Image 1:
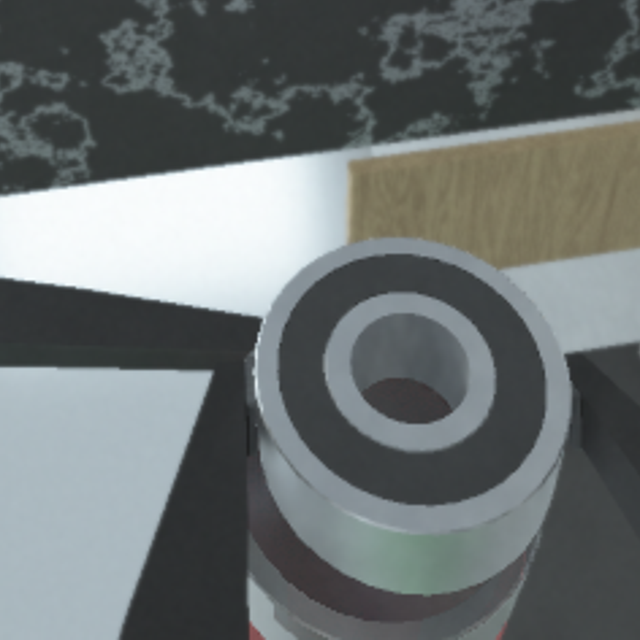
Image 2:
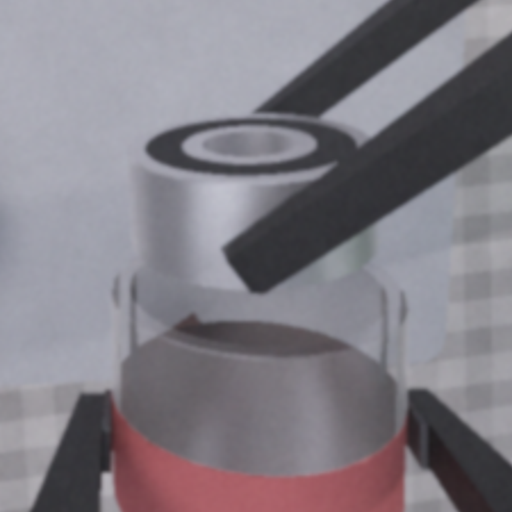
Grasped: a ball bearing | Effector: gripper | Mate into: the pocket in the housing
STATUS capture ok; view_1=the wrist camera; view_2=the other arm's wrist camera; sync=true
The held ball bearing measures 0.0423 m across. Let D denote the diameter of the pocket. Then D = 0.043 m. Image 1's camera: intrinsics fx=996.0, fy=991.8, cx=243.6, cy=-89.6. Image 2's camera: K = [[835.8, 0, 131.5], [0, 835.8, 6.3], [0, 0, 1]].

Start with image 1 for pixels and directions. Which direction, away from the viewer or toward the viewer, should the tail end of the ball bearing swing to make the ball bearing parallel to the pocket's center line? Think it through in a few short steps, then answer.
If it were straight, the ball bearing would be seen about 26° from end-on
It's seen about 28° from end-on
Its tail end leans 28 - 26 = 2° away from the viewer, so its leading end points toward the viewer
Final answer: toward

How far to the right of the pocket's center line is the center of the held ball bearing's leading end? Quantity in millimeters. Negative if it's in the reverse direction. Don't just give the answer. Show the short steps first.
Leading end at [403, 430], pocket at [375, 453]
Gap along the axis ≈ 7.4 mm
Pushed straight in, it lands at [399, 453]
Its miss has a component of 24.4 px to the right
Scale that way ≈ 6.91 px/mm
Offset = 24.4 / 6.91 = 3.5 mm
Final answer: 3.5

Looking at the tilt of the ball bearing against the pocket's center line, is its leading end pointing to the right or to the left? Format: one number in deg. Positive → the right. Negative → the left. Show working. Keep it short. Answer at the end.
Leading end at [403, 430]
10 mm back along its center line: [407, 392]
If it were straight, that would be at [409, 395]
The difference has a component of 3.0 px to the left
At about 7.44 px/mm, that's 3.0 / 7.44 = 0.4 mm
Its tail end leans asin(0.4 / 10) = 2° that way, so its leading end points to the right
Final answer: 2

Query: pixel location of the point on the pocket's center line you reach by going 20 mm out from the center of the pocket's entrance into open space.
[384, 386]

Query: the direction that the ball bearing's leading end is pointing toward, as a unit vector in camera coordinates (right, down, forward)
[0.04, 0.82, 0.56]

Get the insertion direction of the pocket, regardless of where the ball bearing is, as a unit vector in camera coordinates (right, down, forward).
[0.01, 0.80, 0.61]

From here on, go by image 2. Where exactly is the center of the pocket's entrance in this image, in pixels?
[255, 285]

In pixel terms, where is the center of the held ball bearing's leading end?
[253, 235]

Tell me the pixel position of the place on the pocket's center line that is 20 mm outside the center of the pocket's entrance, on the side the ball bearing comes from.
[256, 170]

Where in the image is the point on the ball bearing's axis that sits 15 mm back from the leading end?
[249, 151]

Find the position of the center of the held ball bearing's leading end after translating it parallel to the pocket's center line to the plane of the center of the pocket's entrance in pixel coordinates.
[252, 277]
